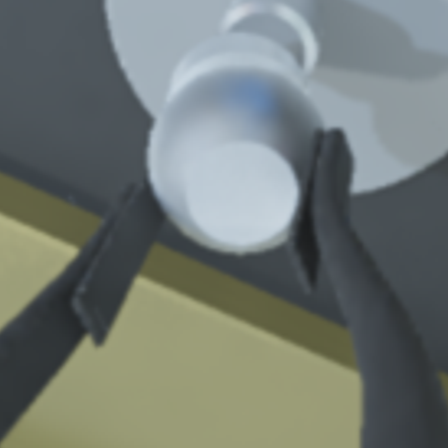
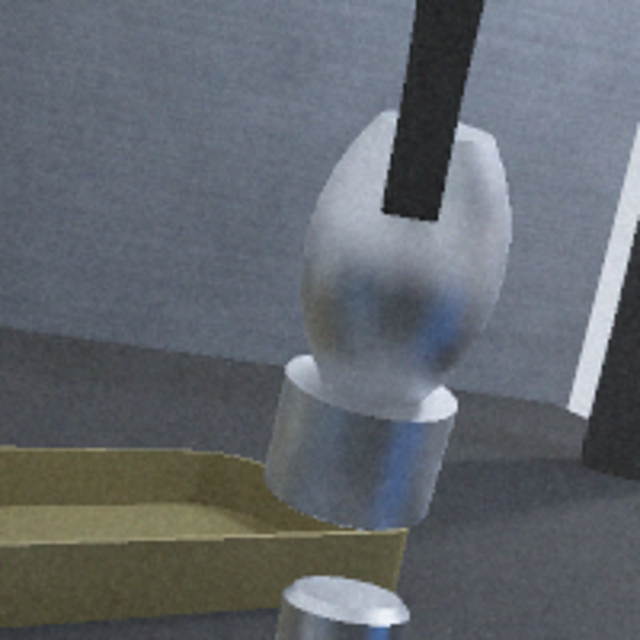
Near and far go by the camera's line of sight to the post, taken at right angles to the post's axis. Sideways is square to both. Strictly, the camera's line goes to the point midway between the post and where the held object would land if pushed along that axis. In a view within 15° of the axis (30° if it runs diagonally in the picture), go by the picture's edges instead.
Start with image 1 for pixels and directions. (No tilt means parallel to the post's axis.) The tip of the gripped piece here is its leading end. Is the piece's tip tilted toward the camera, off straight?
No.
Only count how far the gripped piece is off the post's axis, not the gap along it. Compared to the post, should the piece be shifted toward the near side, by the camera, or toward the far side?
Toward the near side, 6.0 mm.
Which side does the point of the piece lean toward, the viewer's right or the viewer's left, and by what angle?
The viewer's left, 6°
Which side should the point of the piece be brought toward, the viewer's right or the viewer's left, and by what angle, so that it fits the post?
The viewer's right, 6°
